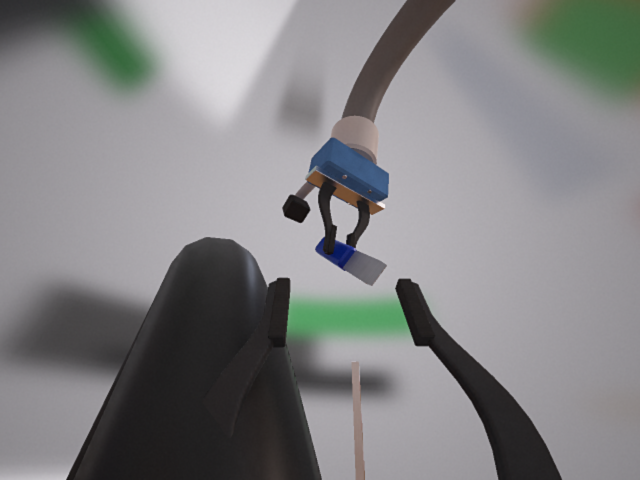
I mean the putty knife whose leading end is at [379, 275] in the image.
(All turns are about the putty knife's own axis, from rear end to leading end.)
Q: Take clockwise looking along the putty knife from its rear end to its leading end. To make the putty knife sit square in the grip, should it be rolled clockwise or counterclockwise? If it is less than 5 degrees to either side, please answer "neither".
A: Clockwise

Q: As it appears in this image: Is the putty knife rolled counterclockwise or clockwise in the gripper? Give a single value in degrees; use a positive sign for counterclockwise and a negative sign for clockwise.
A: -16

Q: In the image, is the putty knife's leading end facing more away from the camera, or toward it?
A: Toward

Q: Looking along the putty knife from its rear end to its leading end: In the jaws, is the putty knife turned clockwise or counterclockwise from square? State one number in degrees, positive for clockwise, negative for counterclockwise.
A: -16
